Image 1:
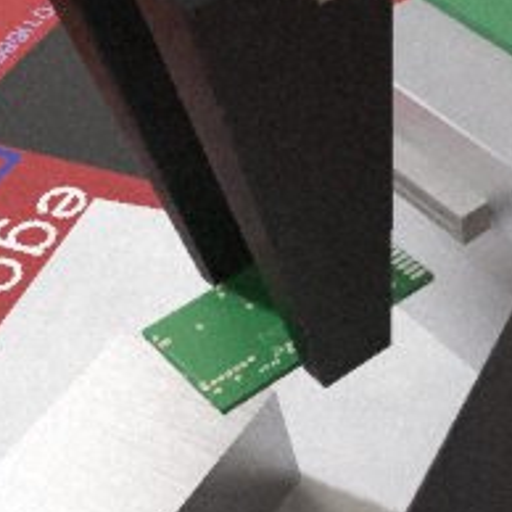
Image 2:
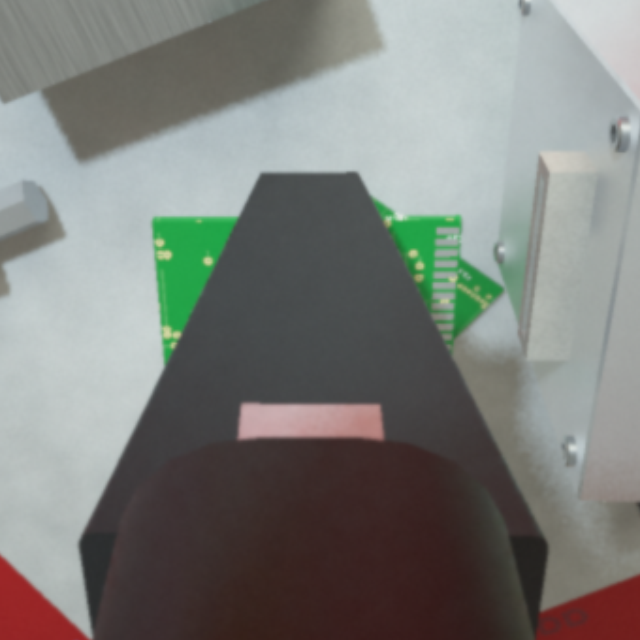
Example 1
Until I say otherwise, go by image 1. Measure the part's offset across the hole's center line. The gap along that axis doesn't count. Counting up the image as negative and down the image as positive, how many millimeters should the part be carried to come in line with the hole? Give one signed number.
-6.7 mm

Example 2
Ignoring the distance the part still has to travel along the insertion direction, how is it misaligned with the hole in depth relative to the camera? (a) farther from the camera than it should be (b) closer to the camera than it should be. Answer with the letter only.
b

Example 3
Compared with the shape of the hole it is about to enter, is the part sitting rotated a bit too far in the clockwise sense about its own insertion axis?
No
